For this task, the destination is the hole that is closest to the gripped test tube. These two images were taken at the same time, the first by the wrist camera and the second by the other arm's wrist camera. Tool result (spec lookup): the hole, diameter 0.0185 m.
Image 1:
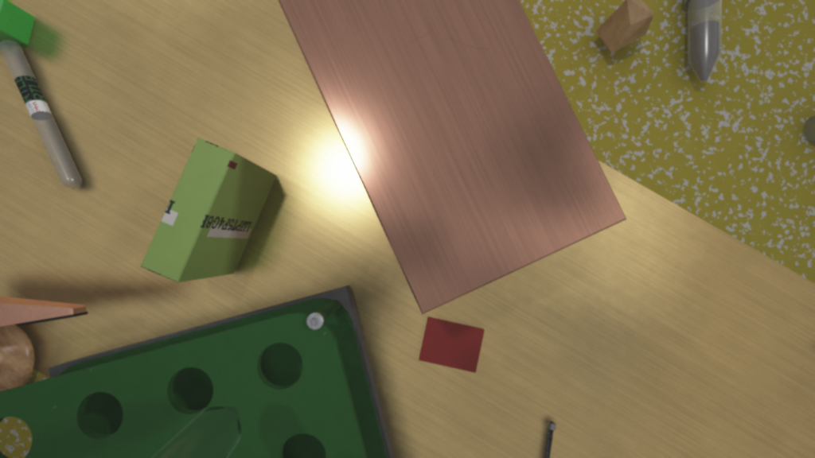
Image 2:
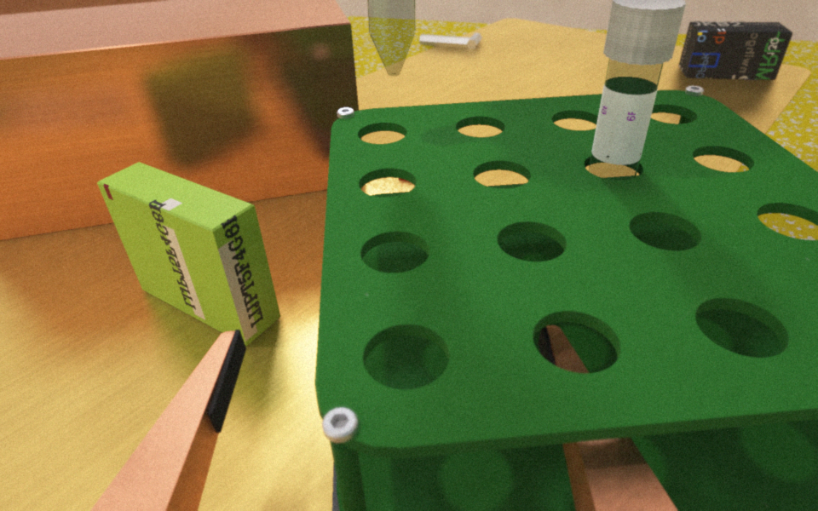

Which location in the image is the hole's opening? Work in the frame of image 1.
[280, 366]
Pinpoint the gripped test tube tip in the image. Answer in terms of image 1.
[233, 411]
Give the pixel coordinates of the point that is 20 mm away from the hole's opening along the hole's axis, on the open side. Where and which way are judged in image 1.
[260, 384]
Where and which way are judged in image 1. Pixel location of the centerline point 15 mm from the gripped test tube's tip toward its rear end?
[212, 434]
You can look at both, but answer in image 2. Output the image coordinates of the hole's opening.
[382, 132]
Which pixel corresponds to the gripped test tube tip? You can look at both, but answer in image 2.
[393, 74]
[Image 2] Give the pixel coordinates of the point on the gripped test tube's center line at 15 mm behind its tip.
[392, 27]
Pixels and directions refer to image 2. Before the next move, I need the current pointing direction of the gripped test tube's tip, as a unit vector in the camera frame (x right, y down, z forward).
[0.02, 0.85, 0.53]
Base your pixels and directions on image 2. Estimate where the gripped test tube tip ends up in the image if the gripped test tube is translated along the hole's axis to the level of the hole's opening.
[397, 142]
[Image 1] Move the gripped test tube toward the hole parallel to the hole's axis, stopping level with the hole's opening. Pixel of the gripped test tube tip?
[262, 384]
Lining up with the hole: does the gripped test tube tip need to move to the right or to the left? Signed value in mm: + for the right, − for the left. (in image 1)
7.0
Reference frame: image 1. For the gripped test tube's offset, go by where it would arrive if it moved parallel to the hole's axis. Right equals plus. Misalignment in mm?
-7.0 mm
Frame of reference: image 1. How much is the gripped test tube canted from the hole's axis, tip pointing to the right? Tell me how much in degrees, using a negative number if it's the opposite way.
-5
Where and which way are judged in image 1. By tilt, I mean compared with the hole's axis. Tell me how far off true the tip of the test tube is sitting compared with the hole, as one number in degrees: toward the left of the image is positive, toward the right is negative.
5°
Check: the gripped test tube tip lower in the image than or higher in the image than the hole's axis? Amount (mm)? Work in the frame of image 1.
7.1 mm lower
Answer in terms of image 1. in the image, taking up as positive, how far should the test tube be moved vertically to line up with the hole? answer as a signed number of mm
+7.1 mm
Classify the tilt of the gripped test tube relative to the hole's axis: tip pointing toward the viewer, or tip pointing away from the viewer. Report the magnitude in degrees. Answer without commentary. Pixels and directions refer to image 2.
5 degrees toward
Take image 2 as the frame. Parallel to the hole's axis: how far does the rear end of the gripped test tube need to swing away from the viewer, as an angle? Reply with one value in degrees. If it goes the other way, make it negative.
-5
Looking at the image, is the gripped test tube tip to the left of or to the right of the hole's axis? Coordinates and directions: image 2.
right
